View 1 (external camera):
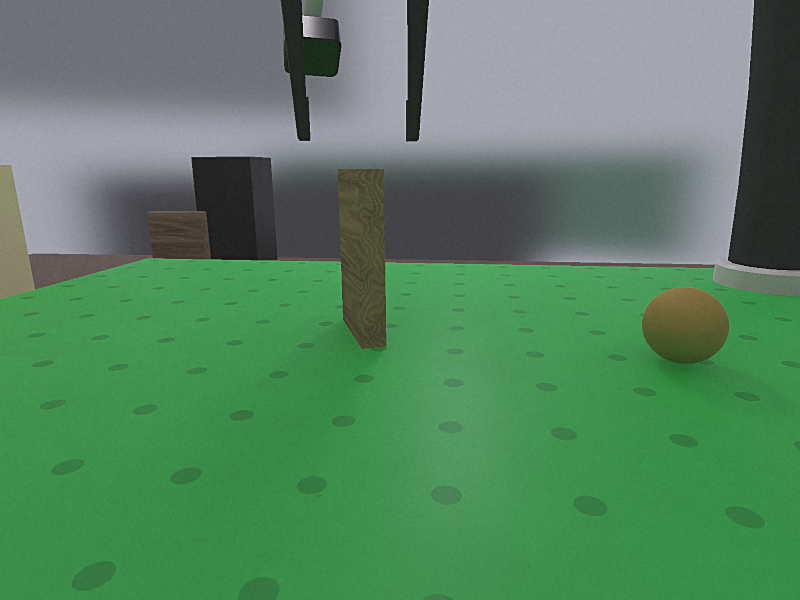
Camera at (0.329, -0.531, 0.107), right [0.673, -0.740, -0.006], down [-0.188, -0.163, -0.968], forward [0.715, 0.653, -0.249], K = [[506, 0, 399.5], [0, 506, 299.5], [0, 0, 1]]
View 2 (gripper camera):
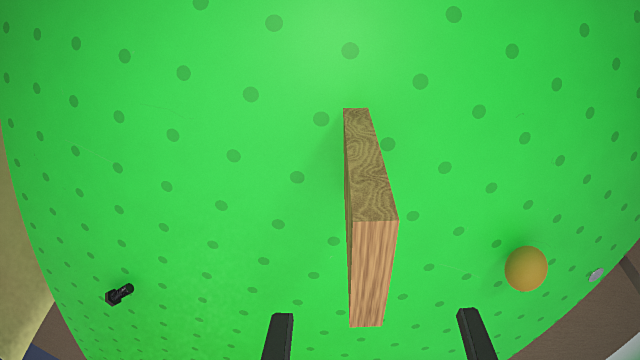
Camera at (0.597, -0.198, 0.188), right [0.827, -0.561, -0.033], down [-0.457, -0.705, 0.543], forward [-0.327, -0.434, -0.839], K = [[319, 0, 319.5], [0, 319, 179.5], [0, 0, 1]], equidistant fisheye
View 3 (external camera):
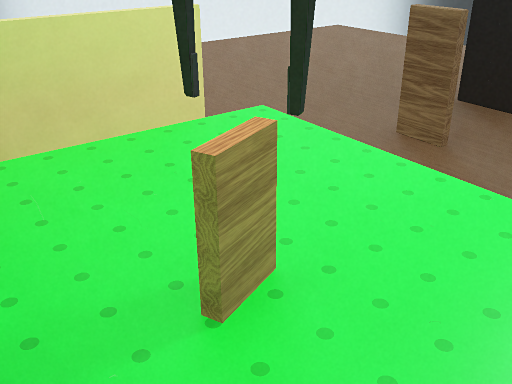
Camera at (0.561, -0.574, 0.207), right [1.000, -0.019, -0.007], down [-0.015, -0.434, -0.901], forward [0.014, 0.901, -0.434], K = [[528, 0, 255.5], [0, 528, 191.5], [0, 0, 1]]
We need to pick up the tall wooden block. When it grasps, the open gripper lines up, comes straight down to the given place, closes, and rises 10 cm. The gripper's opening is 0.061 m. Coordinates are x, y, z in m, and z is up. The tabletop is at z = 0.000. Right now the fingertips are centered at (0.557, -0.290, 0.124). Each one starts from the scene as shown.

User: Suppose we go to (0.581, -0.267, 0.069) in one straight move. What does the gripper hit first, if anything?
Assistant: Nothing

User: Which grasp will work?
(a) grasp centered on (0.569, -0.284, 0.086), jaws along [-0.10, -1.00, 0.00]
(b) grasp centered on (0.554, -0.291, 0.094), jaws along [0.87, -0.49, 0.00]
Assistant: (b)

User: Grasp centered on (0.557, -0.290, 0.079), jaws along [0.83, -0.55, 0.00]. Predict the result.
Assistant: It's held firmly, and lifts cleanly.

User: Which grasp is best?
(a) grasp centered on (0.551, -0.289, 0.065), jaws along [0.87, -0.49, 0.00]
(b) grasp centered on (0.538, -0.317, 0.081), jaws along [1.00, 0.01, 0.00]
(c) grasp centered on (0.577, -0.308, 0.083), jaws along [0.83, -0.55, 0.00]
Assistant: (a)

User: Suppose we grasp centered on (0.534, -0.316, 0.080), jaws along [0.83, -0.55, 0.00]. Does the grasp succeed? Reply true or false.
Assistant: true

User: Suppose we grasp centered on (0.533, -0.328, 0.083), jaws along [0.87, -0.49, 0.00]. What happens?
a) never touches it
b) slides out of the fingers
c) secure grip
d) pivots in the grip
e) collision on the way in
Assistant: a

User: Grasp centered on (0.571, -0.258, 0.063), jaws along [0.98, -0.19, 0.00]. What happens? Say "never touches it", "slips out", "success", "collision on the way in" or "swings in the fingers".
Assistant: slips out

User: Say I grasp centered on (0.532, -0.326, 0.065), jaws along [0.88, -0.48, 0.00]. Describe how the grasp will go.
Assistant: The fingers miss it, and close on air.

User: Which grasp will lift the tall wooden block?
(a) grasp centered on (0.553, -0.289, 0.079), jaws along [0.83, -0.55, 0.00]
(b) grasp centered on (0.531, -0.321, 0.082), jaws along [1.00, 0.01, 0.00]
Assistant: (a)
